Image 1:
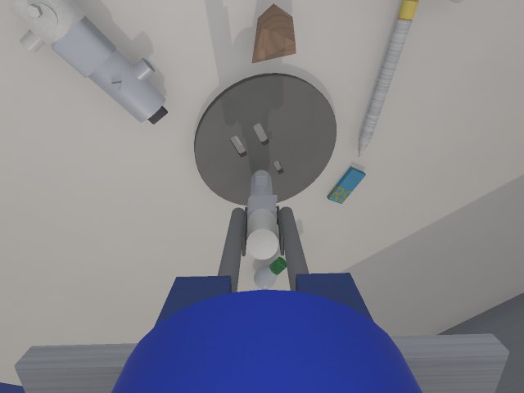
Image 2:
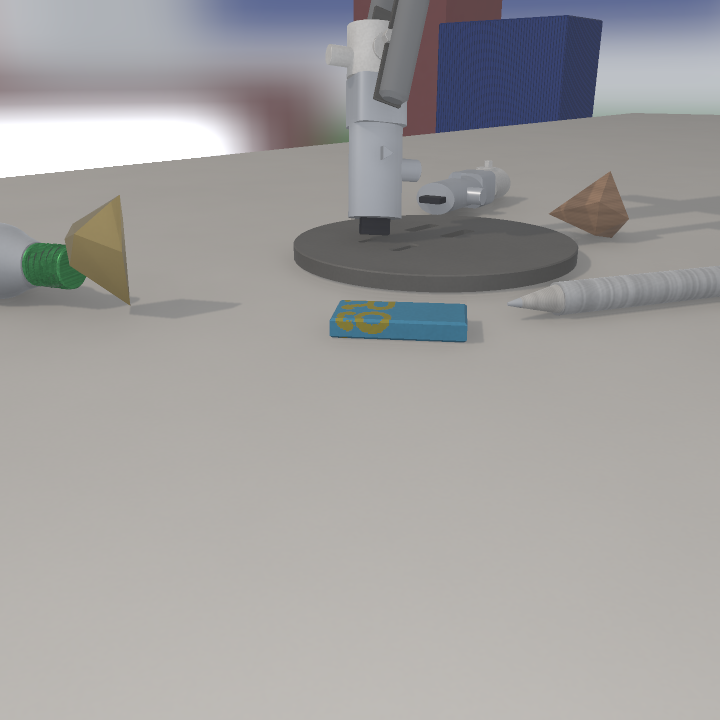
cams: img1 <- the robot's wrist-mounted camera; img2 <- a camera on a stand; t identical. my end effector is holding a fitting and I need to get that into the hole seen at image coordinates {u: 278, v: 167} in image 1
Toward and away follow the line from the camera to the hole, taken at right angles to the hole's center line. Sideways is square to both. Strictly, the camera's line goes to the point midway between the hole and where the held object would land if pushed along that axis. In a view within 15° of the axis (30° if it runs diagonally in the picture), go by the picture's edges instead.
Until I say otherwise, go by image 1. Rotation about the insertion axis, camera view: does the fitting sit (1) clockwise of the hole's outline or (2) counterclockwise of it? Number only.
1
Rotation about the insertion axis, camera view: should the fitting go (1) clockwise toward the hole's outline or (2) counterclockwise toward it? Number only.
2
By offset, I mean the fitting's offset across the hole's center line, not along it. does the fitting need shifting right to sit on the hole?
yes
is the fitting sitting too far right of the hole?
no
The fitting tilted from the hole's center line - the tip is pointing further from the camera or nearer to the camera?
further
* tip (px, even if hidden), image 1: (261,177)
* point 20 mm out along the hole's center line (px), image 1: (287,184)
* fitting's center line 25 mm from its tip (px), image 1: (261,197)
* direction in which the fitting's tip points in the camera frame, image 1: [-0.02, -0.54, 0.84]
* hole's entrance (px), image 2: (404,247)
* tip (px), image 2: (374,234)
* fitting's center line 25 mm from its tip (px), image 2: (375,158)
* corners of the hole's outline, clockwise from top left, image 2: (388,249), (411,243), (419,245), (396,251)
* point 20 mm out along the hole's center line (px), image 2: (405,184)
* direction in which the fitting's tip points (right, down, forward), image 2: [-0.01, 0.99, 0.11]
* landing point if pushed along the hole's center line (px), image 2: (374,240)
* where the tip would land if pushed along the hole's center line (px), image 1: (260,176)
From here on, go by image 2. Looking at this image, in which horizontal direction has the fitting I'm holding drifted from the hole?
To the left.
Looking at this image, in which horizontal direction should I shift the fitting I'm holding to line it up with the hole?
To the right.
